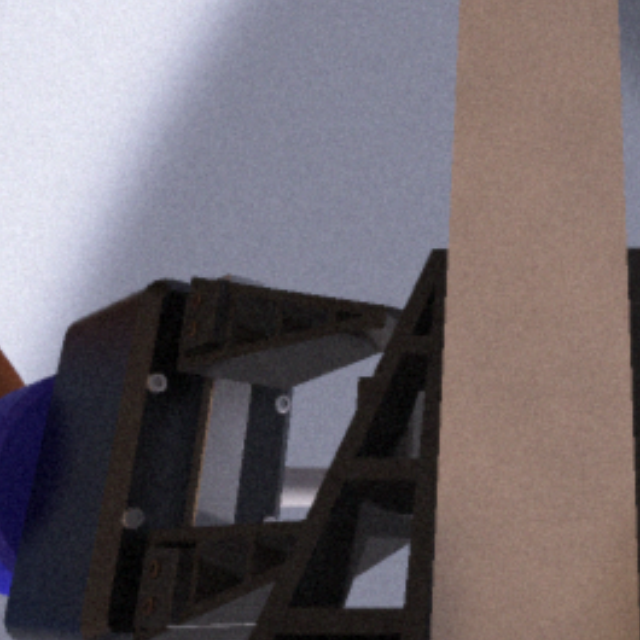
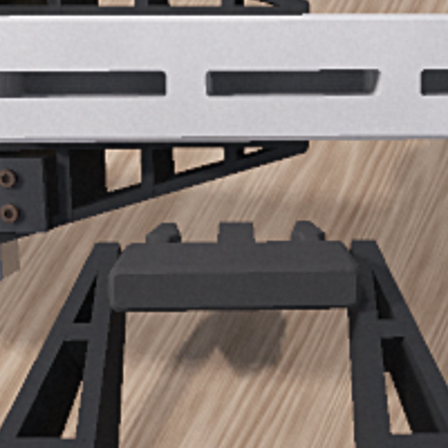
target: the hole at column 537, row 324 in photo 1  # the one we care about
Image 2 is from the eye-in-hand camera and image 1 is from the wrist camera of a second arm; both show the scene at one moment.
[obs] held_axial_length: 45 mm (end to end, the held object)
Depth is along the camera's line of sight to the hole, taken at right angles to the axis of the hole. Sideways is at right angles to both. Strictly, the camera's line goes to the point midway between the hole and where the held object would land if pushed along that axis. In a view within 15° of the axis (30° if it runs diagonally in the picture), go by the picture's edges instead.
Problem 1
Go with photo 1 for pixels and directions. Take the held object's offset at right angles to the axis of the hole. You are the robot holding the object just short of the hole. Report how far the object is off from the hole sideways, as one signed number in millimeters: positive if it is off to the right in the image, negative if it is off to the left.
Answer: -33 mm

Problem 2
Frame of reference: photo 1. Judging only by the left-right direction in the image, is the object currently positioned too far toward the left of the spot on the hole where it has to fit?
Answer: Yes

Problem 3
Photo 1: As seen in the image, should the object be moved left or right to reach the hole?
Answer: Right
